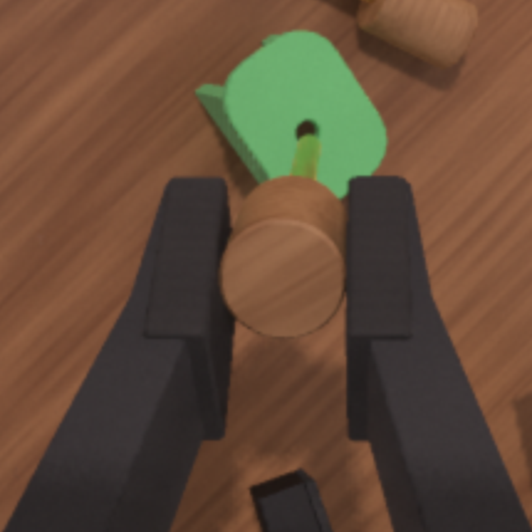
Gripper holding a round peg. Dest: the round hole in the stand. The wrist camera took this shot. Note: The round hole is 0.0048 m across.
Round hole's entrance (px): [308, 132]
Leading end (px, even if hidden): [309, 146]
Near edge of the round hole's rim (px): [296, 129]
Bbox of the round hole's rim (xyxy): [296, 120, 320, 145]
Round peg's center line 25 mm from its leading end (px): [302, 181]
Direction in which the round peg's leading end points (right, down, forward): [0.00, -0.33, 0.95]
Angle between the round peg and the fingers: 28°
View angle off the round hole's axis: 19°
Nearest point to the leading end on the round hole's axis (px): [320, 136]
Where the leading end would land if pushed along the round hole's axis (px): [297, 142]

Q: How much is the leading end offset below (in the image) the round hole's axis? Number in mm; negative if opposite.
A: +2

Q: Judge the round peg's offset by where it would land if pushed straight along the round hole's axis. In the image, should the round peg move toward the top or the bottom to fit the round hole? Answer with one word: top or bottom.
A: top

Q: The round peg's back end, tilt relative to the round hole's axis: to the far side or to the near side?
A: Near side

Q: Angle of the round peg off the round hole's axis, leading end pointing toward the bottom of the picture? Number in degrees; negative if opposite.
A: -13

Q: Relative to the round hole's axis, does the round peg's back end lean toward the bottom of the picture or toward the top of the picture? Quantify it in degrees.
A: Down, 13°
